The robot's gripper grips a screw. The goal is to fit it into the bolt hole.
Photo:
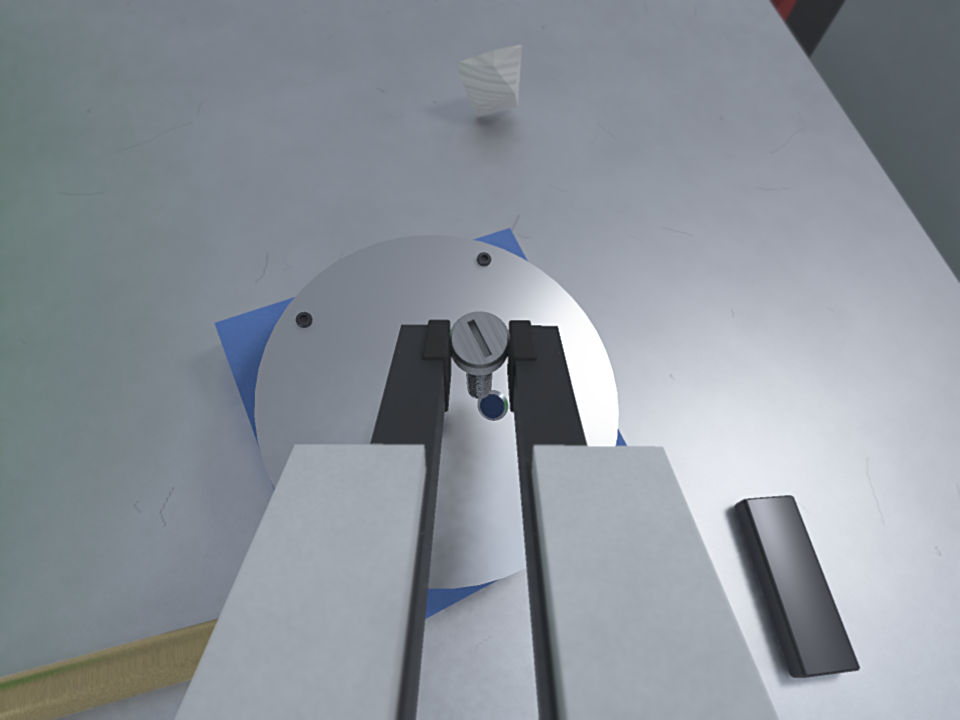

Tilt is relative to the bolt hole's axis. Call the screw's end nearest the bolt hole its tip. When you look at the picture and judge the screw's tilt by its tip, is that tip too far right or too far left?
The tip is too far right.
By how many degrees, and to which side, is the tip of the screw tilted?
10° to the right
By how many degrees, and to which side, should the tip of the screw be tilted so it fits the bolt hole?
10° to the left
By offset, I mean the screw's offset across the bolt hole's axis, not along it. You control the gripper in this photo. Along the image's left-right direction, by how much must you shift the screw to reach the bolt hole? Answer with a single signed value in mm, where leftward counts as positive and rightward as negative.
-8.2 mm
